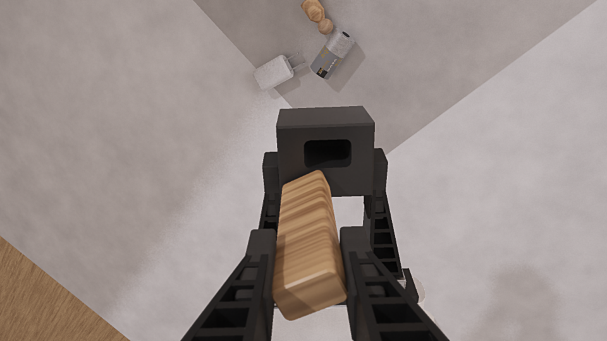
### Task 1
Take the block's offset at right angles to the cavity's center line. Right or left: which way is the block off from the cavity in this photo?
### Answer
It's off to the left.
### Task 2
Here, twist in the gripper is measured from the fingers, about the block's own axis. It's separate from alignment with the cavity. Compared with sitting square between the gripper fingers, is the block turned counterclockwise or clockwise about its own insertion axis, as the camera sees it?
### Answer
Counterclockwise
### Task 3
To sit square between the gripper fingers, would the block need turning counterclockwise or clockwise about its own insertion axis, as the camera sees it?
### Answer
Clockwise
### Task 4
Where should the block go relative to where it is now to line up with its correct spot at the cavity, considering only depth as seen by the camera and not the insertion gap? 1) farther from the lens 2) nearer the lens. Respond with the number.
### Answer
2
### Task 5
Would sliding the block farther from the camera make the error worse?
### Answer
Yes
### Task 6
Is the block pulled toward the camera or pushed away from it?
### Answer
pushed
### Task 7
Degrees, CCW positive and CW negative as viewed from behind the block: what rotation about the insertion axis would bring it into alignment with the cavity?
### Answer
-24°
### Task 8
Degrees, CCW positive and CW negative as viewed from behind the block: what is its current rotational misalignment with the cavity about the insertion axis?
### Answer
24°
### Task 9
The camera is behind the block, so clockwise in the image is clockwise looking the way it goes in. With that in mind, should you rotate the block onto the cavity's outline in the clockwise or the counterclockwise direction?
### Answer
Rotate it in the clockwise direction.
